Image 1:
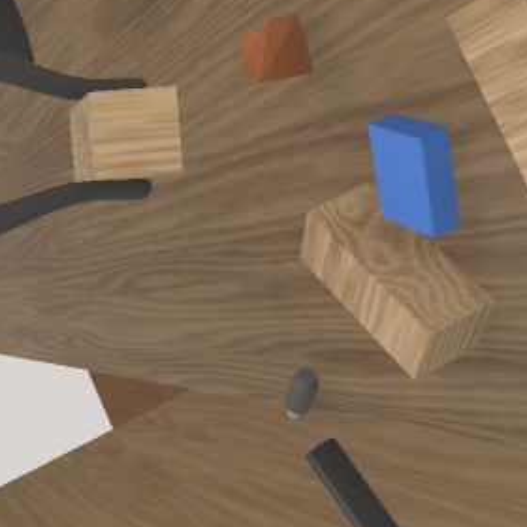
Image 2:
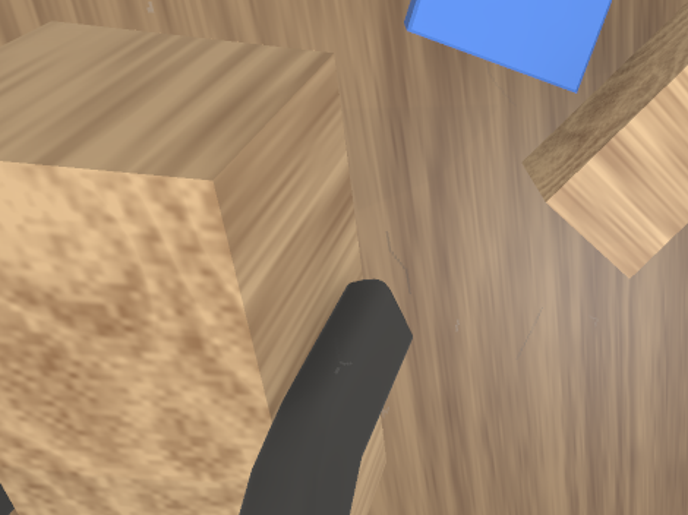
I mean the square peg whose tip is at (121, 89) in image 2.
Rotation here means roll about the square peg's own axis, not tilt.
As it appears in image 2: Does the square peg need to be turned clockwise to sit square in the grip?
Yes
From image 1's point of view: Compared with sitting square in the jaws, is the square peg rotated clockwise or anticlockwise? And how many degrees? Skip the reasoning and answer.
Anticlockwise, 4.9°
